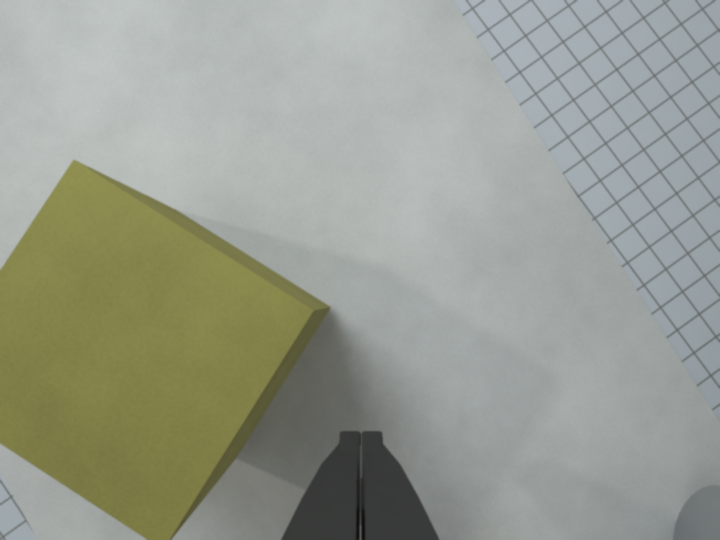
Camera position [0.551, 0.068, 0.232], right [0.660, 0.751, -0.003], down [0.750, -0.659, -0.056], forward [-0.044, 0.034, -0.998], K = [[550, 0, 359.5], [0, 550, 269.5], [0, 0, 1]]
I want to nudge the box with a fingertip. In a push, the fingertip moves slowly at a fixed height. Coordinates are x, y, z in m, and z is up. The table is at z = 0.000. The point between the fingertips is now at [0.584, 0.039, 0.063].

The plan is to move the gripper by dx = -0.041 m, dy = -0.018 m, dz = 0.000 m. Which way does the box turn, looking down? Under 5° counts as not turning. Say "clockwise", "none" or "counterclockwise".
none

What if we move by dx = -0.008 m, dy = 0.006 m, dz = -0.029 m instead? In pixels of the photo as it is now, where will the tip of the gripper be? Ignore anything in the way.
[359, 396]

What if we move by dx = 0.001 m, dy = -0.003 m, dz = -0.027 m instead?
[357, 432]

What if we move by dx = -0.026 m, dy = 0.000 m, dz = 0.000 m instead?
[304, 380]
